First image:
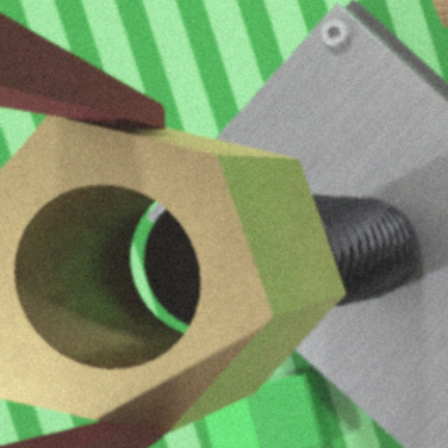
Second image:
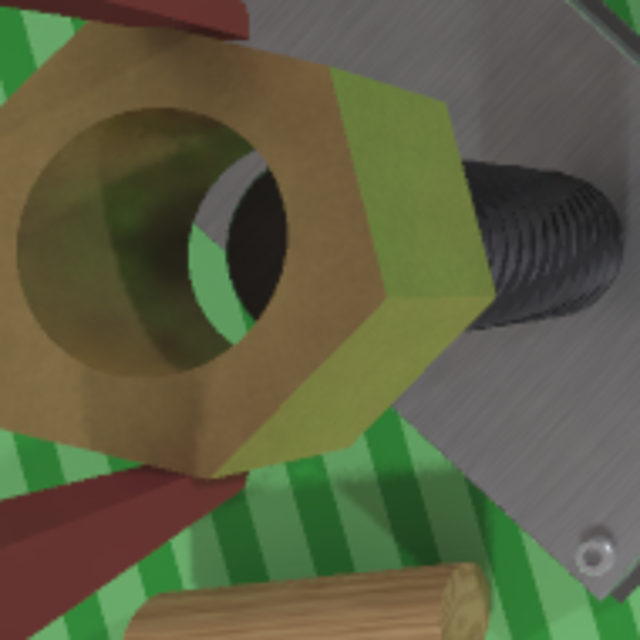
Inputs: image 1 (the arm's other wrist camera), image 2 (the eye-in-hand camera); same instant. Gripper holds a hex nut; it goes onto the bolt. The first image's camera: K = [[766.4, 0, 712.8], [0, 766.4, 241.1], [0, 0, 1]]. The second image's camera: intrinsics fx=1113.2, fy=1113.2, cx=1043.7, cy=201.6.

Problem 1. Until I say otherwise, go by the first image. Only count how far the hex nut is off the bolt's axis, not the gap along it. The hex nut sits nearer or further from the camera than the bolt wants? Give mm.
Nearer, 1 mm.

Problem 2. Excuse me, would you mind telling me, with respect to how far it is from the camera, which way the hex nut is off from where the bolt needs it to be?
Too near the camera

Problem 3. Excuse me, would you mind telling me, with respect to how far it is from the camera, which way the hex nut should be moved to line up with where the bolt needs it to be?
Farther from the camera

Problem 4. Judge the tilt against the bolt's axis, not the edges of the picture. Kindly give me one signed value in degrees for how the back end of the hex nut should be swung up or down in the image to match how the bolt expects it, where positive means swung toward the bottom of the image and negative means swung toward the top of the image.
-2.9°

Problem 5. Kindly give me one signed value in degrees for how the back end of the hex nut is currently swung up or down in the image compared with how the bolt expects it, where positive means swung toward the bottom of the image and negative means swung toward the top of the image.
+2.9°

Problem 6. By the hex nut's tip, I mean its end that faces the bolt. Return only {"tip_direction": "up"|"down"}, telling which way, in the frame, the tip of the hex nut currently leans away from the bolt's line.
{"tip_direction": "up"}
